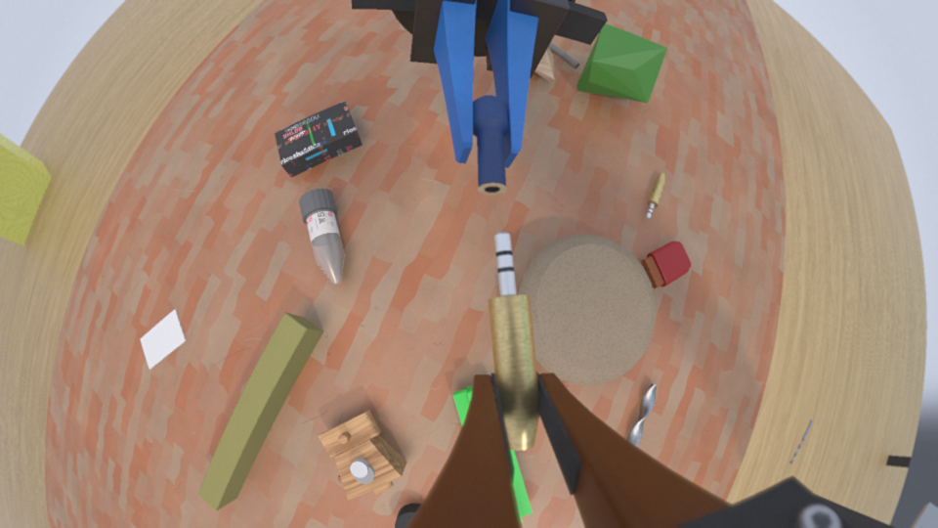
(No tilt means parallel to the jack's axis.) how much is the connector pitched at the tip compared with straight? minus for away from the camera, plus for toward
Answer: +2°
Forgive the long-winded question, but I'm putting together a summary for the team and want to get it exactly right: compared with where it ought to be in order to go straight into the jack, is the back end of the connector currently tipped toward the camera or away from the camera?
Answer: Away
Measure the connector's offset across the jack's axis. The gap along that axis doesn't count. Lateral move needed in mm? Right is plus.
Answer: -1.7 mm
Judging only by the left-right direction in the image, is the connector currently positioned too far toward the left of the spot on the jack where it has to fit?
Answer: No
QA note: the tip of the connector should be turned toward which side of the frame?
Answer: Right
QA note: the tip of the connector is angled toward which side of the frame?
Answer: Left
